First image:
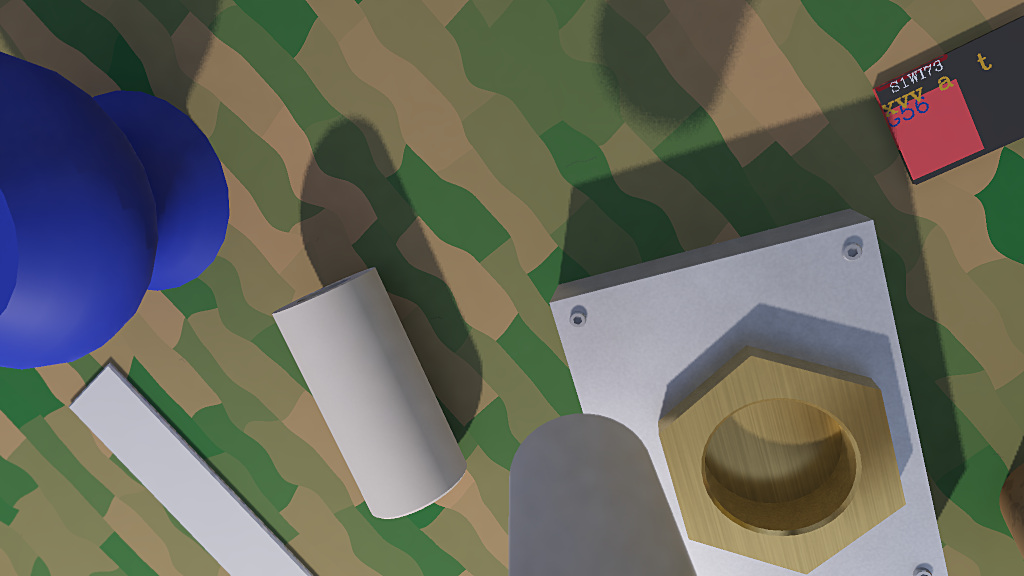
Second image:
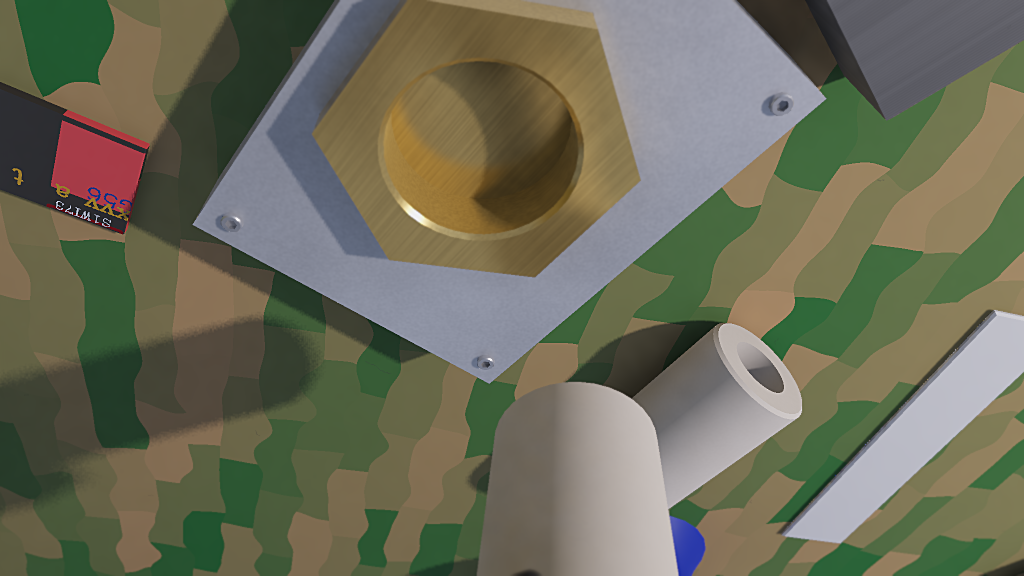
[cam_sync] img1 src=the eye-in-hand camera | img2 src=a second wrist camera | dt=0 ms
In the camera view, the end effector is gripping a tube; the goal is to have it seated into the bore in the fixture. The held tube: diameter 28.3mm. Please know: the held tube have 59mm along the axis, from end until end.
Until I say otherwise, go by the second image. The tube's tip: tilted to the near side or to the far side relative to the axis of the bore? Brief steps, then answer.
If it were straight, the tube would be seen about 53° from end-on
It's seen about 44° from end-on
Its rear end leans 53 - 44 = 9° to the near side, so its tip points to the far side
So: Far side
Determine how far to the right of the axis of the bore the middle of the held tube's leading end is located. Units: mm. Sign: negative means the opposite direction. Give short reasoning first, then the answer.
Tip at [575, 445], bore at [481, 157]
Gap along the axis ≈ 28.6 mm
Pushed straight in, it lands at [561, 331]
Its miss has a component of 67.4 px right
Scale that way ≈ 5.36 px/mm
Offset = 67.4 / 5.36 = 12.6 mm
So: +12.6
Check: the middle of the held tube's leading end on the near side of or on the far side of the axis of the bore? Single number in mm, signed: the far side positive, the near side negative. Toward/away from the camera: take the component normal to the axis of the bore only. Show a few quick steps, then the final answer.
The second image: tip at [575, 445], bore at [481, 157]
The first image: tip at [581, 480], bore at [779, 468]
Let g be the gap along the axis, d the offset away from the second image's camera, and s the offset to the right in the second image
s ≈ 12.6 mm
In the second image it looks 48.9 mm out along the axis: 0.5 g + 0.86 d - 0.09 s = 48.9
In the first image it looks -7.4 mm out along the axis: 0.49 g - 0.68 d + 0.54 s = -7.4
Solving: g = 28.6 mm, d = 41.5 mm
So: +41.5
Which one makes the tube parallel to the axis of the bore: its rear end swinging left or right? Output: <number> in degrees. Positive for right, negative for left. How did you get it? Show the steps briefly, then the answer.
Tip at [575, 445]
20 mm back along its center line: [576, 540]
If it were straight, that would be at [587, 552]
The difference has a component of 11.2 px left
At about 6.63 px/mm, that's 11.2 / 6.63 = 1.7 mm
Its rear end leans asin(1.7 / 20) = 5° that way, so its tip points right
So: +5
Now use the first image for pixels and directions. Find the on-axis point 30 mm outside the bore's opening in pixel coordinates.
[809, 548]
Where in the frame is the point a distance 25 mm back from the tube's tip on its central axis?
[596, 561]
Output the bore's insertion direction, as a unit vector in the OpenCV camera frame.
[0.18, -0.25, 0.95]
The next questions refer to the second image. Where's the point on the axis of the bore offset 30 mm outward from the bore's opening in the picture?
[480, 270]
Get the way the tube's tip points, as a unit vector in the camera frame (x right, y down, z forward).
[0.07, -0.52, 0.85]
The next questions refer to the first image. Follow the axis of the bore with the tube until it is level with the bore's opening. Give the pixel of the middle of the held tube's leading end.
[592, 417]
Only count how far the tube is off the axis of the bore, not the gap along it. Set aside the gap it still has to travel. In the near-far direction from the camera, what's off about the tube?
It's too near the camera.
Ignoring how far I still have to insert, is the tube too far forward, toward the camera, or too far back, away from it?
It's too far forward.
